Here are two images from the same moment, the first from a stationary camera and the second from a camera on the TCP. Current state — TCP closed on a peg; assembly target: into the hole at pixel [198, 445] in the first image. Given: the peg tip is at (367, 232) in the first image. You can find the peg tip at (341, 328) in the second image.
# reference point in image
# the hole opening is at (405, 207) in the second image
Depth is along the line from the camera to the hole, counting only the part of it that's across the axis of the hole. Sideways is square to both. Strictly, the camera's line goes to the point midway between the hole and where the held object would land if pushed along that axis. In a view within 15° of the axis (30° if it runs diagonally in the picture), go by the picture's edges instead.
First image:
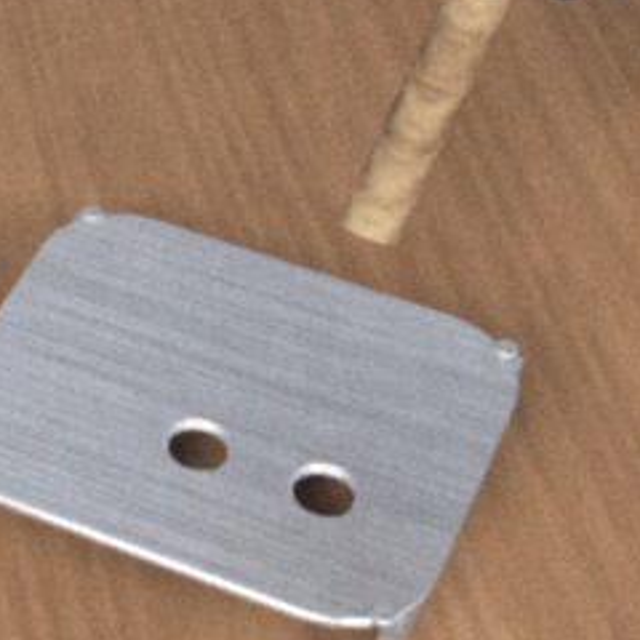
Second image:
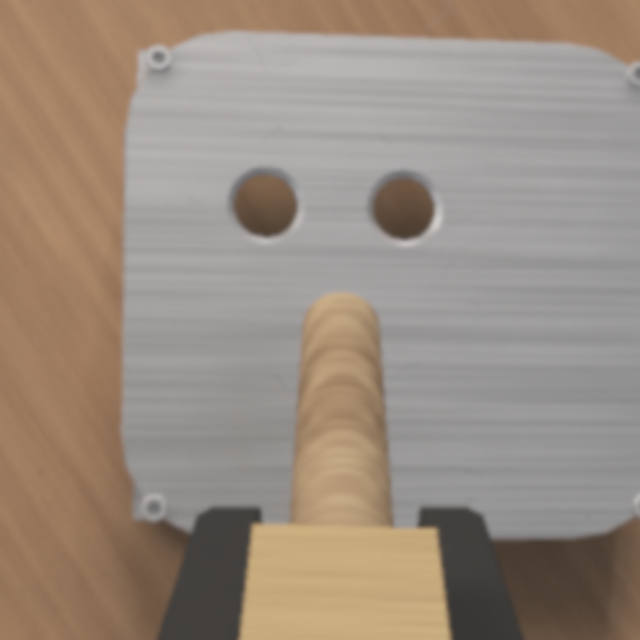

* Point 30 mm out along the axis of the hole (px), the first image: (224, 325)
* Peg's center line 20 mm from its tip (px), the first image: (417, 126)
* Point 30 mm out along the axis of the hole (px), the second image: (439, 169)
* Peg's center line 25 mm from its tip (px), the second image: (341, 414)
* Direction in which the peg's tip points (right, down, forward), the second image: [0.01, -0.43, 0.90]
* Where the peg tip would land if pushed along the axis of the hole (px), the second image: (313, 350)
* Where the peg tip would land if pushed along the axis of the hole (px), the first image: (325, 391)
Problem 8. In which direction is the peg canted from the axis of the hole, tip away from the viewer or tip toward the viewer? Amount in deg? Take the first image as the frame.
28° toward
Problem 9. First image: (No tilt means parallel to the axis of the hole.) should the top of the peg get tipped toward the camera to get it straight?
yes
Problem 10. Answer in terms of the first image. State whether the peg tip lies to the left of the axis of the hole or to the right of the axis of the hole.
Right
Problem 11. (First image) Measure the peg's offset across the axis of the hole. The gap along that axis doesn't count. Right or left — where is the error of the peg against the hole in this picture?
Right
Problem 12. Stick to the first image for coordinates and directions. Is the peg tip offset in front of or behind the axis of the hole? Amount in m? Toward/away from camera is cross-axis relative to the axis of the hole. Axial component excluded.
0.0211 m behind
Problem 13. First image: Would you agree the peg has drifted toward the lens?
No
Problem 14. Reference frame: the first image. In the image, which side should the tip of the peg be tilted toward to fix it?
Right
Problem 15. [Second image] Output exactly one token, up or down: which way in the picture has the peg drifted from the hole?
down
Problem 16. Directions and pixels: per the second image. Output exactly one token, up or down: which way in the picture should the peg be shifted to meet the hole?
up
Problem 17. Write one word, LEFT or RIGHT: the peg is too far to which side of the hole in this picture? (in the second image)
LEFT
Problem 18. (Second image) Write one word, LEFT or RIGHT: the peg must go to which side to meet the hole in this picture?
RIGHT
